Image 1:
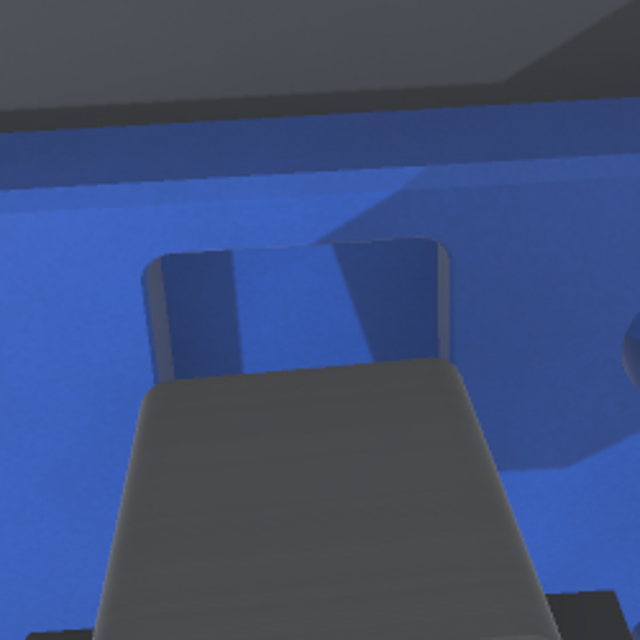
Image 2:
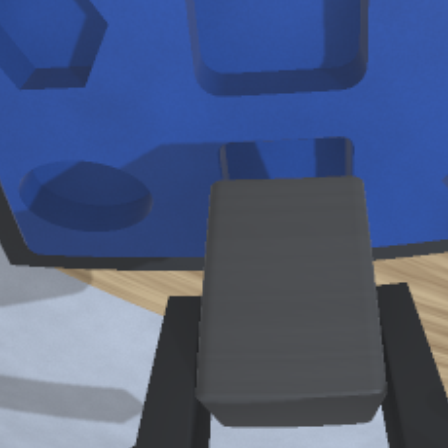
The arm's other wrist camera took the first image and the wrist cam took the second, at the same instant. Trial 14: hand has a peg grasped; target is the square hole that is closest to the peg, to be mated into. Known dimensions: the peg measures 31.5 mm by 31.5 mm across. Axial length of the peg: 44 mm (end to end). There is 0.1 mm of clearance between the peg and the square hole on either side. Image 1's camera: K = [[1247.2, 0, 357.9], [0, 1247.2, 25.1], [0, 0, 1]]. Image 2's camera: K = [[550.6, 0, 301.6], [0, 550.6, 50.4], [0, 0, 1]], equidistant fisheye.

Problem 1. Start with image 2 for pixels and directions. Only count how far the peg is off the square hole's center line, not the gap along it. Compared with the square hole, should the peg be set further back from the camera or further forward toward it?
Further back

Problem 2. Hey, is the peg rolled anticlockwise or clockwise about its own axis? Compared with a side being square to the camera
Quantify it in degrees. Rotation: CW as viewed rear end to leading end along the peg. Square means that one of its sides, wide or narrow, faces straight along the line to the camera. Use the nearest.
1.8° anticlockwise

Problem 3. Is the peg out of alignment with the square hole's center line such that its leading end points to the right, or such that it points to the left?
right

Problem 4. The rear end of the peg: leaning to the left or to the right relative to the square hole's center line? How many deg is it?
1.9° left

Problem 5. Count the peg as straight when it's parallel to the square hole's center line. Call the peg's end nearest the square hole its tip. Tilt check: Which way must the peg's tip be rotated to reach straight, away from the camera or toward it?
The tip must be rotated 16.4° away from the camera.

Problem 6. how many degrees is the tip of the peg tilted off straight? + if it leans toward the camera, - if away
+16.4°
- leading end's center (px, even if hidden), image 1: [310, 515]
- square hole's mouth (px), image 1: [304, 369]
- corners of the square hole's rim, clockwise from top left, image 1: [142, 258], [449, 239], [450, 470], [172, 489]
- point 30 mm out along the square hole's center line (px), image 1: [311, 601]
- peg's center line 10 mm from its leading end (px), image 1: [315, 574]
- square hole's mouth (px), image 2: [288, 192]
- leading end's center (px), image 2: [289, 217]
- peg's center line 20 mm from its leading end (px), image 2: [291, 299]
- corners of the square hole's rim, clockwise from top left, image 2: [218, 144], [352, 137], [350, 233], [232, 240]
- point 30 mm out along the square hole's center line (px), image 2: [293, 282]
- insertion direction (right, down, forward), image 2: [-0.06, -0.42, 0.90]
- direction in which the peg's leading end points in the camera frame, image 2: [-0.03, -0.66, 0.75]
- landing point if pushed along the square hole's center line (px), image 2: [287, 175]
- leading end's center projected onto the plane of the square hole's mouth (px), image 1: [307, 409]

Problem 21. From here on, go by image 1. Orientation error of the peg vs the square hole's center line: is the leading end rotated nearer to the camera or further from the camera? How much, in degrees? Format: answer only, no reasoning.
16.4° further

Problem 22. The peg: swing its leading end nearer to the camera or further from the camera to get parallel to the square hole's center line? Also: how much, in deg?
16.4° nearer
